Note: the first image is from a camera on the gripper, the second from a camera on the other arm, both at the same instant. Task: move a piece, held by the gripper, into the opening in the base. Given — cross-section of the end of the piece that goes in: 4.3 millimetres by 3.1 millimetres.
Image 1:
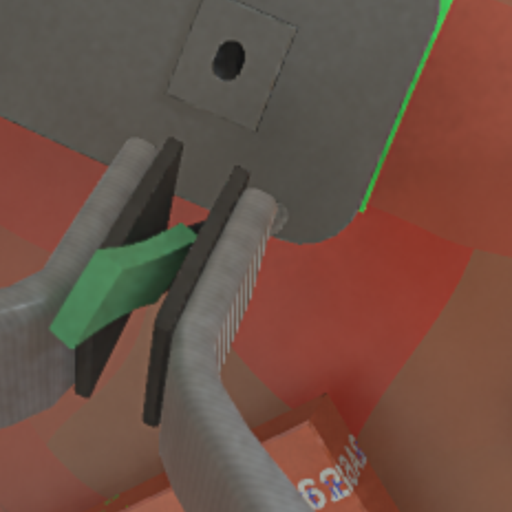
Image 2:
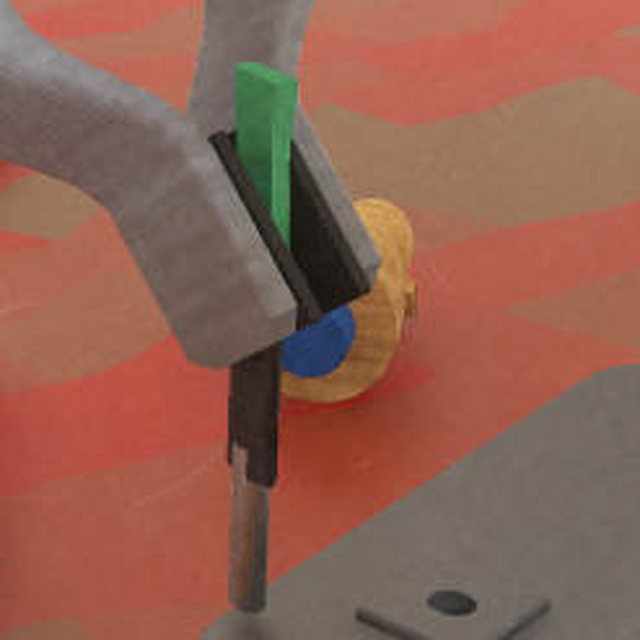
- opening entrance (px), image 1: [228, 60]
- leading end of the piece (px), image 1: [273, 218]
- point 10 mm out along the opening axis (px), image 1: [210, 63]
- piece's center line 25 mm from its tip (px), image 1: [210, 245]
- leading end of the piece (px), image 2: [246, 603]
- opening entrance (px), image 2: [452, 602]
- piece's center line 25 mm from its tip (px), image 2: [254, 371]
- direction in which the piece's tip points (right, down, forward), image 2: [0.00, 0.90, 0.44]
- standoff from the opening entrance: 0 mm
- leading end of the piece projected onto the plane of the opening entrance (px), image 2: [246, 606]
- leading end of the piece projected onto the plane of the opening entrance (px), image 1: [274, 218]
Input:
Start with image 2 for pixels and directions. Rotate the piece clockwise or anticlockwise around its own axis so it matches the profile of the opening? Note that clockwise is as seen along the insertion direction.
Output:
anticlockwise
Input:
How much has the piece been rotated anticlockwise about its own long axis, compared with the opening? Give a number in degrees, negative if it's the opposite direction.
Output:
-16
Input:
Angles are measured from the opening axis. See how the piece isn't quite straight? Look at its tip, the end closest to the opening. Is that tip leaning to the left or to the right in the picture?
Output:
Left
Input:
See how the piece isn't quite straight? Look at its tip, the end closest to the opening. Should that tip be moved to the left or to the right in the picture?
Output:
Right
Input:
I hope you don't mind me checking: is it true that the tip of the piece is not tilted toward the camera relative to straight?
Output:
No
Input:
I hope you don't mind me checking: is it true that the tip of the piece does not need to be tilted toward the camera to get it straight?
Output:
Yes
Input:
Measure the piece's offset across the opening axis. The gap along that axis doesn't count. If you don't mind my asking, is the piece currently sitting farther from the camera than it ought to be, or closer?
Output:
farther
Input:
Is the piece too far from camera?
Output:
Yes
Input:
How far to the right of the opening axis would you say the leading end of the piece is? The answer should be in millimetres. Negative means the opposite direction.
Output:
-20
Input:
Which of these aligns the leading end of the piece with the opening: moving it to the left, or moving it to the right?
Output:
right
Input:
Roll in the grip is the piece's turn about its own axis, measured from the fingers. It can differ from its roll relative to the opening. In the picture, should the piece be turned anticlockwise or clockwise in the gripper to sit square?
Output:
anticlockwise
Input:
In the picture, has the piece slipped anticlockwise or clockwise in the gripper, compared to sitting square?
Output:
clockwise
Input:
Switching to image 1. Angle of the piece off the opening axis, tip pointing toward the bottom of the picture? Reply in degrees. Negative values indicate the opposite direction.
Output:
+5
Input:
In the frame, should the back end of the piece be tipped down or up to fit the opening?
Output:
down
